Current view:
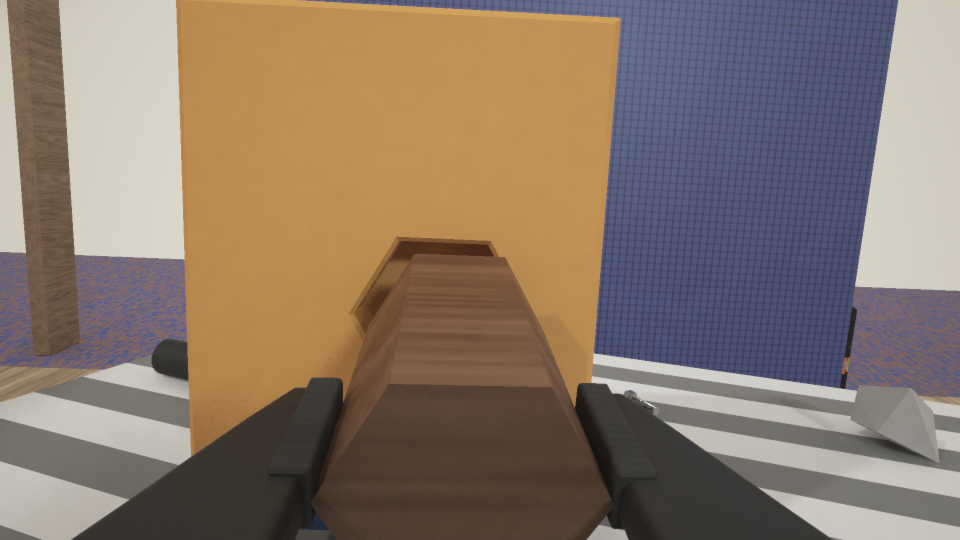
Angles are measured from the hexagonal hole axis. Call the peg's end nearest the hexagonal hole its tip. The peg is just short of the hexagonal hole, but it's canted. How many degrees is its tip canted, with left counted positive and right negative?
+2°
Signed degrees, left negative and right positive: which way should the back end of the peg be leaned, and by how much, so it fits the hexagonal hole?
-2°
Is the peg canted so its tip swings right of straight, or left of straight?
Left
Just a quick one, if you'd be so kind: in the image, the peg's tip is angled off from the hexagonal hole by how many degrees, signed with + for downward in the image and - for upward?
-8°
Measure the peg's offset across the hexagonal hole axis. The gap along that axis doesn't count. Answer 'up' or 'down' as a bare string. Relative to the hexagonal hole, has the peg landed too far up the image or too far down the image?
down
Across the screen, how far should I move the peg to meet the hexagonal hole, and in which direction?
3.8 mm to the left
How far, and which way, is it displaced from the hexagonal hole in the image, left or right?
3.8 mm right
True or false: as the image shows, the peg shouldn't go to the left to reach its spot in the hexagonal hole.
False
